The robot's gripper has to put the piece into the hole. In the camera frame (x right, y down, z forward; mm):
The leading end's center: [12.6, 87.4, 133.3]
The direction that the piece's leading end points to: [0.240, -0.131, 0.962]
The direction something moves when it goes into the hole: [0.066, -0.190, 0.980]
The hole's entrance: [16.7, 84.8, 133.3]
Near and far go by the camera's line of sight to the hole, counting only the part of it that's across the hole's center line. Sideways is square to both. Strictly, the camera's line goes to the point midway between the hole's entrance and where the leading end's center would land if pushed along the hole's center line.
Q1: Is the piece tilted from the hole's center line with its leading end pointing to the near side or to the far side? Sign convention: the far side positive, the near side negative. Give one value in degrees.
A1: 3.8
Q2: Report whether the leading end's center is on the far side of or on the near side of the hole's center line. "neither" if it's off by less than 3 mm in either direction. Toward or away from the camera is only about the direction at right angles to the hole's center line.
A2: neither
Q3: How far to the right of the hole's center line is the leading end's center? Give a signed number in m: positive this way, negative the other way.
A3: -0.0042
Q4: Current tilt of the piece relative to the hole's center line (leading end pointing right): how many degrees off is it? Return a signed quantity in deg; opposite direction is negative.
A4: 9.9
